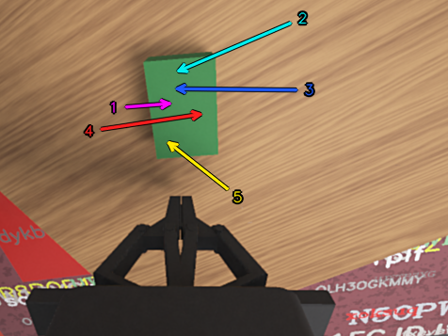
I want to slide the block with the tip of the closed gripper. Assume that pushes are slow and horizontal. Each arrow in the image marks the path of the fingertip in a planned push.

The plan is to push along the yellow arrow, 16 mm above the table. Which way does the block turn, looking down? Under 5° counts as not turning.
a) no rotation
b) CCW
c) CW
c
